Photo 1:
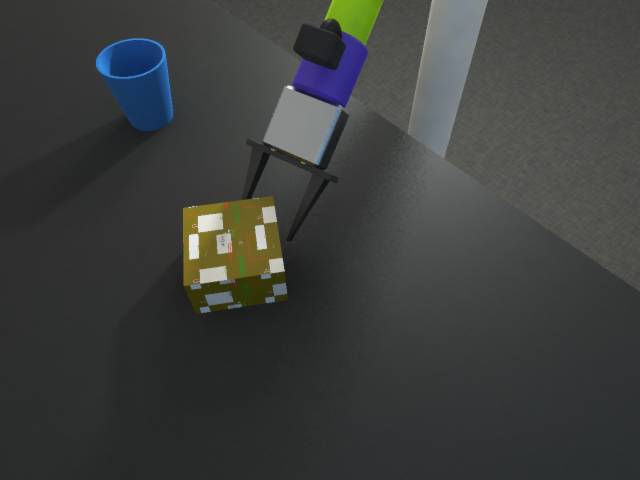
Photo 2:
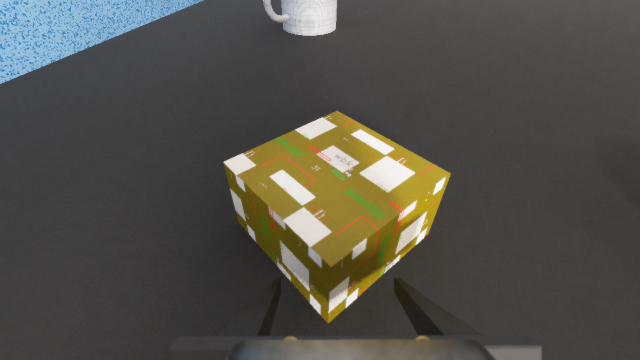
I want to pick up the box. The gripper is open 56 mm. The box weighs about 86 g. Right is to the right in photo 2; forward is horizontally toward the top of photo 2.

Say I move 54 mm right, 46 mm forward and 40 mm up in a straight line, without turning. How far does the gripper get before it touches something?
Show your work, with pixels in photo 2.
Path of the gripper's tip: [337, 284] to [441, 163]
Height above the table: 11 mm to 51 mm
After 9 mm, a finger hits the box at [292, 265].
Answer: About 9 mm
